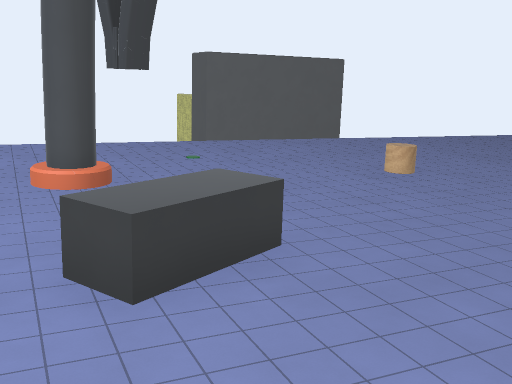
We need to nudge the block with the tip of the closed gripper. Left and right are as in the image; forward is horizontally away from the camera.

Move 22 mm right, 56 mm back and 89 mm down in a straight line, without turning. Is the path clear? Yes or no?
No
